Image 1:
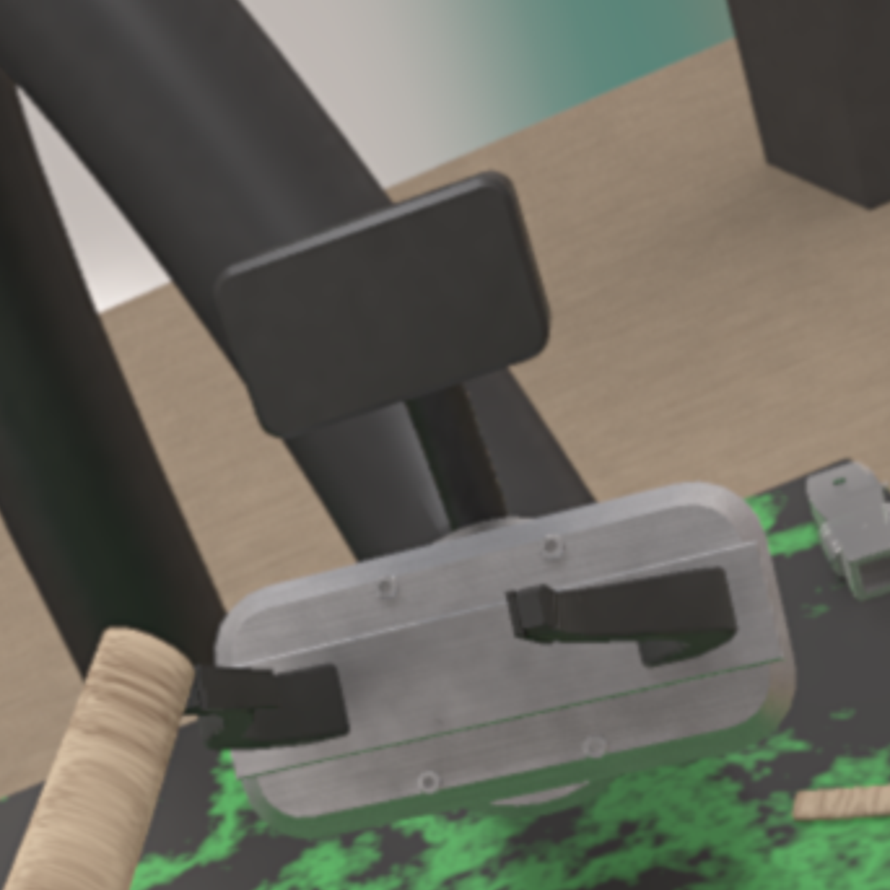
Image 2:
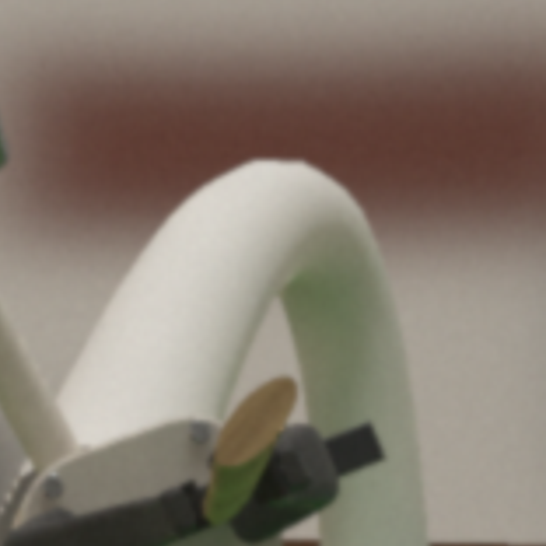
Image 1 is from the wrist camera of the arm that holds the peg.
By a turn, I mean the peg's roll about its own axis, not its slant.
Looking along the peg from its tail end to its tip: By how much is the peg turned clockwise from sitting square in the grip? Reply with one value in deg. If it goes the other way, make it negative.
+27
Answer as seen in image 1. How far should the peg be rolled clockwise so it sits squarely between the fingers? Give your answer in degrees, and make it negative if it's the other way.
-27
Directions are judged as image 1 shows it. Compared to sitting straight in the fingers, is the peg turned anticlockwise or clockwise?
clockwise
